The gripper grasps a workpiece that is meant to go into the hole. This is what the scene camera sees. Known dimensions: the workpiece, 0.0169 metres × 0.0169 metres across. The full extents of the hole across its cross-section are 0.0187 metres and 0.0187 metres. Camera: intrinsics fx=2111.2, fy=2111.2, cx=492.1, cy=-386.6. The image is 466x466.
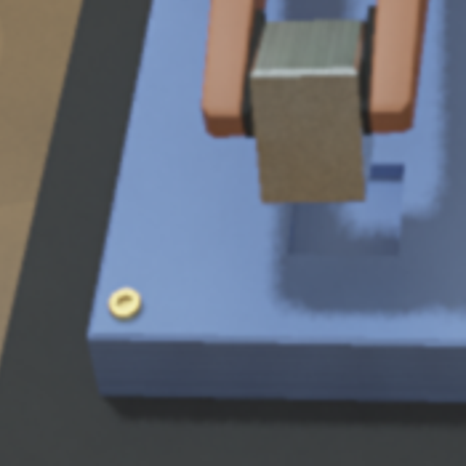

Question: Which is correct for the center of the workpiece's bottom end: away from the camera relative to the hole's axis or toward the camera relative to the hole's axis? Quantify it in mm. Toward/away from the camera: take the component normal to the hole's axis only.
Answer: Toward, 6 mm
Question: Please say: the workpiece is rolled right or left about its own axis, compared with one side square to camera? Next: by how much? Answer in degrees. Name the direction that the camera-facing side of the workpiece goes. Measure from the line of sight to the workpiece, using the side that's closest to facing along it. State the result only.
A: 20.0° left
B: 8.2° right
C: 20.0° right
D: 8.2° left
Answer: D
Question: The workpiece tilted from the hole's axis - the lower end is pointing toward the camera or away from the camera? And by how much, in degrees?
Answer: Toward, 21.0°
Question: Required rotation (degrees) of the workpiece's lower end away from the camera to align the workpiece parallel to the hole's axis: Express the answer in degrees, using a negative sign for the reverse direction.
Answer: 21.0
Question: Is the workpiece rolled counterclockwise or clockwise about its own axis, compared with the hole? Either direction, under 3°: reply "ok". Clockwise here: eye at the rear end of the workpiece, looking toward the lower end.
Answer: ok
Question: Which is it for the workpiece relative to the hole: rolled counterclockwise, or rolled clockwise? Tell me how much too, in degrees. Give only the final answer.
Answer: Counterclockwise, 0.6°
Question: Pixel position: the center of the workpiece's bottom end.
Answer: [318, 176]
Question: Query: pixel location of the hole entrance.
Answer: [347, 208]
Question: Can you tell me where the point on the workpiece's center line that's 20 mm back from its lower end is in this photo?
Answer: [310, 68]
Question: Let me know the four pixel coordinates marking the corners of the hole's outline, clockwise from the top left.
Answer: [298, 162], [404, 164], [398, 256], [287, 254]
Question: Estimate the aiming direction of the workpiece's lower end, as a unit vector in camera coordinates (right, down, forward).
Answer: [0.04, 0.95, 0.30]
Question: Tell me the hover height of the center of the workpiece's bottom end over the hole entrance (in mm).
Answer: 18 mm
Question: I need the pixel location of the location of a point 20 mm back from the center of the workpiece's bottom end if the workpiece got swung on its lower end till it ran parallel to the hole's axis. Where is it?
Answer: [311, 98]
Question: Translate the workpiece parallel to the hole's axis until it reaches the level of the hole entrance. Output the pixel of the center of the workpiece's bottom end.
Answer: [325, 243]
